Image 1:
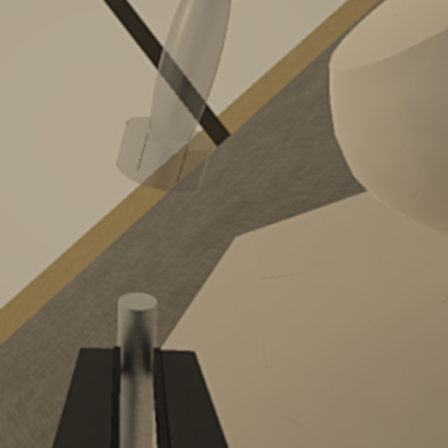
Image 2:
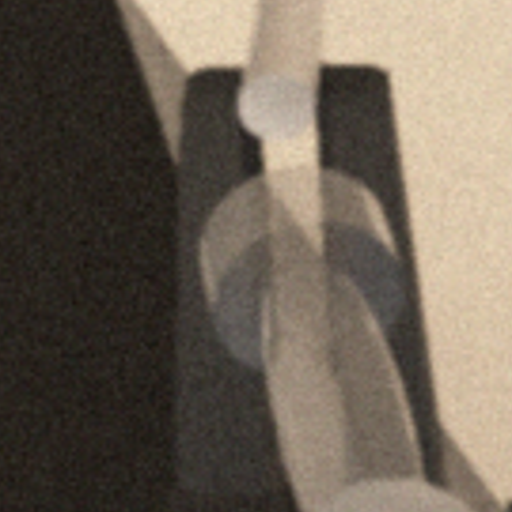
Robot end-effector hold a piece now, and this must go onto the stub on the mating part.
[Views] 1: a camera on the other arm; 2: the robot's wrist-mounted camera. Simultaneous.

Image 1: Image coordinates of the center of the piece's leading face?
[158, 174]
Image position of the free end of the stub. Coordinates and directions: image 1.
[138, 301]
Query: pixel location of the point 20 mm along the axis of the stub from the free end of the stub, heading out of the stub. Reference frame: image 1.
[140, 208]
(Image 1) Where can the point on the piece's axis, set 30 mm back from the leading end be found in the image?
[199, 27]
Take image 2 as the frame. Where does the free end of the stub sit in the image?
[276, 106]
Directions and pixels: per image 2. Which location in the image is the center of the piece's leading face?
[292, 241]
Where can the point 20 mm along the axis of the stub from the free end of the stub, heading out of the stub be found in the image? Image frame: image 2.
[263, 201]
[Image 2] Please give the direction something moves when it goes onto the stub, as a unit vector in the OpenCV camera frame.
[0.01, -0.39, 0.92]
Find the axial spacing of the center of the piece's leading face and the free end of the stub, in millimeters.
27.3 mm
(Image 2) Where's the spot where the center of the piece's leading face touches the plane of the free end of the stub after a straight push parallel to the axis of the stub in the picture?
[307, 108]
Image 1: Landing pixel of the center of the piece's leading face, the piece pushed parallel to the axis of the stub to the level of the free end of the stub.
[153, 302]
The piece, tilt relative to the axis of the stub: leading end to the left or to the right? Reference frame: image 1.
Left
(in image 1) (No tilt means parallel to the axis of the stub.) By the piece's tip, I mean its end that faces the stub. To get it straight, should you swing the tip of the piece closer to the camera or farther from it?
closer
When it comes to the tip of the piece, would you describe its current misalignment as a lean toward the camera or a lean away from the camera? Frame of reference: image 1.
Away
